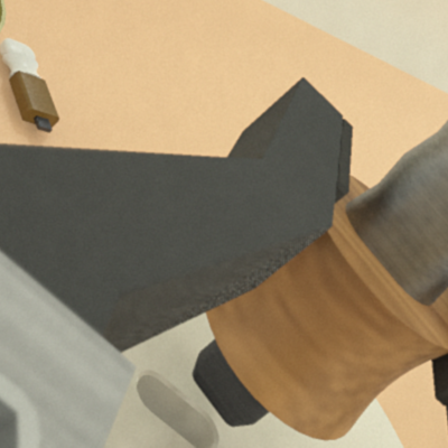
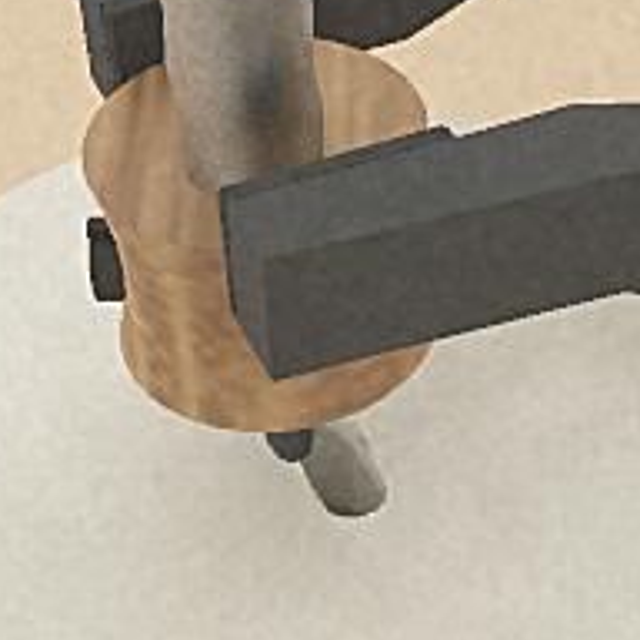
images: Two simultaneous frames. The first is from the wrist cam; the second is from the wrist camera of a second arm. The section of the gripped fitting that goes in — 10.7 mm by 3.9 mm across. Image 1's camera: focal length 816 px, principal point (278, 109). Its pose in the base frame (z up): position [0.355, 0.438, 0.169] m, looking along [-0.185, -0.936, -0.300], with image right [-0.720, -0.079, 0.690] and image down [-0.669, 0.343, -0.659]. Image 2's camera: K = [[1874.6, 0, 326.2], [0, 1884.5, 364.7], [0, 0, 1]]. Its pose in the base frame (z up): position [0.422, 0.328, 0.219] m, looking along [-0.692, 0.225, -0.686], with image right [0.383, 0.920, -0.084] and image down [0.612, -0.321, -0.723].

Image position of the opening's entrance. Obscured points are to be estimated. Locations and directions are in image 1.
(178, 410)
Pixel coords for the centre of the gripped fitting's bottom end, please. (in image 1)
(215, 397)
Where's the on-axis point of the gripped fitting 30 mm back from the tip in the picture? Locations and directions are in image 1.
(397, 245)
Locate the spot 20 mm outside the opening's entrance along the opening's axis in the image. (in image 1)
(295, 312)
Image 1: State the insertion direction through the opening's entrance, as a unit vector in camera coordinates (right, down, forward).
[-0.69, 0.66, 0.30]
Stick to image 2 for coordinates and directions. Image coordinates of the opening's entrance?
(337, 461)
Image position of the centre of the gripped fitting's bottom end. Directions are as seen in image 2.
(293, 424)
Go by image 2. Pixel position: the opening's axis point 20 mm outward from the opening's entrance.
(315, 275)
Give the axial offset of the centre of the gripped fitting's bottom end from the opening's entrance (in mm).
2.9 mm
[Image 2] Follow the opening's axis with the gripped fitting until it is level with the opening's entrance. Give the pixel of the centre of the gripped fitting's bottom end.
(297, 449)
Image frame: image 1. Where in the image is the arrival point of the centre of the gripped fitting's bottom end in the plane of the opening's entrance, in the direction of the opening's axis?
(199, 410)
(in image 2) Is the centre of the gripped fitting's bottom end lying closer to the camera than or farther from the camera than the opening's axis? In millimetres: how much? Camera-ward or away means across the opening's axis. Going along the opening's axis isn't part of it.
farther, 1.9 mm
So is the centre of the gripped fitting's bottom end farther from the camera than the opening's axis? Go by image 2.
yes
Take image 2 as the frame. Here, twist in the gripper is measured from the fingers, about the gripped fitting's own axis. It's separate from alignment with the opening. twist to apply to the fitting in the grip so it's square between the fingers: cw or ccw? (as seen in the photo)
ccw
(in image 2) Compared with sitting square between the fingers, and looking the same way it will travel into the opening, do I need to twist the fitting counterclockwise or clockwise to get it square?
counterclockwise
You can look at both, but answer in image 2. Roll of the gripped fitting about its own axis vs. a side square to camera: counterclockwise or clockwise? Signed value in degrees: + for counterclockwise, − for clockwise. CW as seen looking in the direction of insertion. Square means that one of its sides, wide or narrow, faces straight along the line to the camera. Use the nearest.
-7
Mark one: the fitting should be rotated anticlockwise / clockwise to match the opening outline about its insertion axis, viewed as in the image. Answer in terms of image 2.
anticlockwise
